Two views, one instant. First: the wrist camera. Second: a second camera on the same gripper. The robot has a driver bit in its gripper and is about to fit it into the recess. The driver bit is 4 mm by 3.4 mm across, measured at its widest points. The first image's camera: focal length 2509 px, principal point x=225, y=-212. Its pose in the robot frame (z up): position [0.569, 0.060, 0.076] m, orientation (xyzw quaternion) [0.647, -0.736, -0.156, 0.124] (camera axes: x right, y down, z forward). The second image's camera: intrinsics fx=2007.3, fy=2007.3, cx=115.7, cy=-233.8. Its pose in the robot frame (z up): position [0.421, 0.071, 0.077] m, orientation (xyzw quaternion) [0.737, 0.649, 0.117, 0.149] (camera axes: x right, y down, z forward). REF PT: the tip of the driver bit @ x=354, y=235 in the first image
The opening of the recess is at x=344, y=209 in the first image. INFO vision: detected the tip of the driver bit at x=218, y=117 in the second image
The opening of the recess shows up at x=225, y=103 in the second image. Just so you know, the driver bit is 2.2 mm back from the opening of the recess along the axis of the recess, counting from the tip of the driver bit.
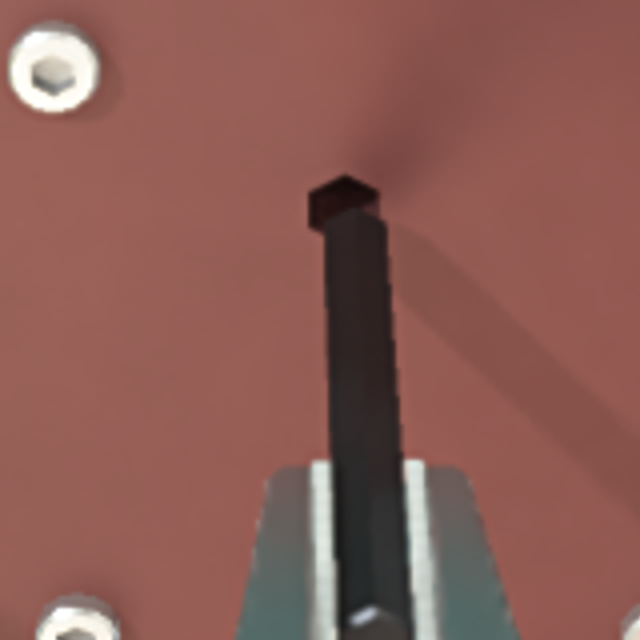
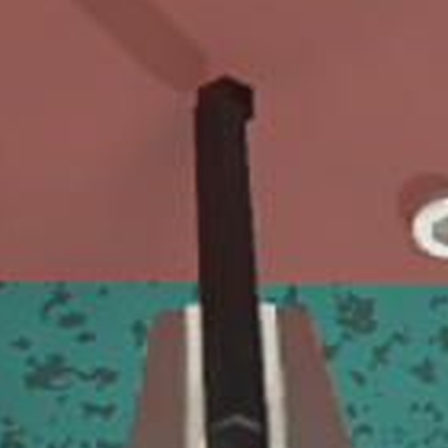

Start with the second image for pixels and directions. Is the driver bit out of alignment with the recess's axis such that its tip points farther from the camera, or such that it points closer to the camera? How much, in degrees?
1 deg closer

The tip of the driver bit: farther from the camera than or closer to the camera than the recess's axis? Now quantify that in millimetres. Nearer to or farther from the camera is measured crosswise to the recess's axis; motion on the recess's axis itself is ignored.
0.3 mm closer

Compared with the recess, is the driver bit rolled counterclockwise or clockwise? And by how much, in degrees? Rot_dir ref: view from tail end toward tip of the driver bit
1 deg counterclockwise
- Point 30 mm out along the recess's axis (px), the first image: x=360, y=579
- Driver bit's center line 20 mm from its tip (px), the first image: x=366, y=466
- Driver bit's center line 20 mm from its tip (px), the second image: x=228, y=302
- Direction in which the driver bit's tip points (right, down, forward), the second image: [0.02, -0.38, 0.92]
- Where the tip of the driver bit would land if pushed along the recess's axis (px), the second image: x=218, y=100
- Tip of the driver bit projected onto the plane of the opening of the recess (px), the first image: x=353, y=213
